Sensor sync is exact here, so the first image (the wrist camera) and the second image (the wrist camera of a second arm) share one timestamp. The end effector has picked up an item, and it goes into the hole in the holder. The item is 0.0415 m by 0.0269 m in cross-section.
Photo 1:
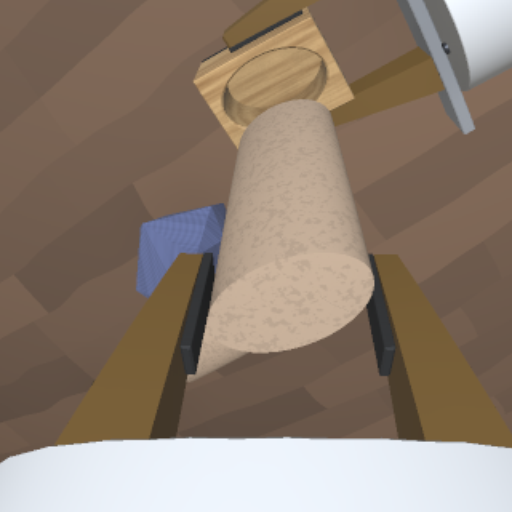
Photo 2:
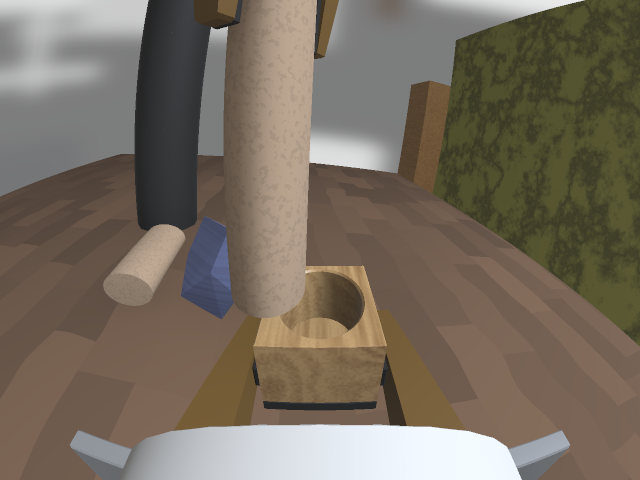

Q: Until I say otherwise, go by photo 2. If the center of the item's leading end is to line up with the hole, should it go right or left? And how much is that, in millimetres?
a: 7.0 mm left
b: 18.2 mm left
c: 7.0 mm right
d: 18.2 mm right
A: d

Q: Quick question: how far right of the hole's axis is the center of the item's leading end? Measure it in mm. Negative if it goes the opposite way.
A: -18.2

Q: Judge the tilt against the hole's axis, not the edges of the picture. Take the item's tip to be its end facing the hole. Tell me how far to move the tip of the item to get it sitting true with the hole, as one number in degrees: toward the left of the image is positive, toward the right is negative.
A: -3°

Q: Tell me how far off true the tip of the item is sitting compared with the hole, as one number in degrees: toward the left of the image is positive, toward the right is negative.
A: 3°

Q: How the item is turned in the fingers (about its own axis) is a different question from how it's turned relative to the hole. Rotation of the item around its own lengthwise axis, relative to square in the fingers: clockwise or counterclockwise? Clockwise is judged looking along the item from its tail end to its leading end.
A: counterclockwise

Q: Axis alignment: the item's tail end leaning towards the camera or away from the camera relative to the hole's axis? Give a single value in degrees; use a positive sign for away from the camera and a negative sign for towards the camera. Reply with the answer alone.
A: 0

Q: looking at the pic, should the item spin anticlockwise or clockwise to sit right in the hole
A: clockwise

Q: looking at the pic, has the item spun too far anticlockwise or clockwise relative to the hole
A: anticlockwise

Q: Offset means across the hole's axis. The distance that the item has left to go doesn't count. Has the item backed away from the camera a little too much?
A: Yes

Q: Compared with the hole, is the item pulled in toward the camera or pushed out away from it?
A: Pushed out

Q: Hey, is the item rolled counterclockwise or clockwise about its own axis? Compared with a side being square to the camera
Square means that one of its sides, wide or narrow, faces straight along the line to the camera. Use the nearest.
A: clockwise
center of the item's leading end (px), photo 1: [285, 136]
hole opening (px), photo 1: [274, 90]
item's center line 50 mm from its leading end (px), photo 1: [286, 198]
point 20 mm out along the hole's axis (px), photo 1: [275, 109]
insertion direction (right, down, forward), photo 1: [-0.03, -0.44, 0.90]
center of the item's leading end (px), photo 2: [268, 285]
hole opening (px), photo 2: [320, 297]
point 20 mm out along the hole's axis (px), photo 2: [320, 244]
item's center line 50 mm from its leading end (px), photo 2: [267, 145]
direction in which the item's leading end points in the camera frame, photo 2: [-0.05, 0.93, 0.36]
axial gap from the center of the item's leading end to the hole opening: 1.6 mm
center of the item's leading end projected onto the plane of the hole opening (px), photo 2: [269, 289]
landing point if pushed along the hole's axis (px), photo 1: [285, 134]
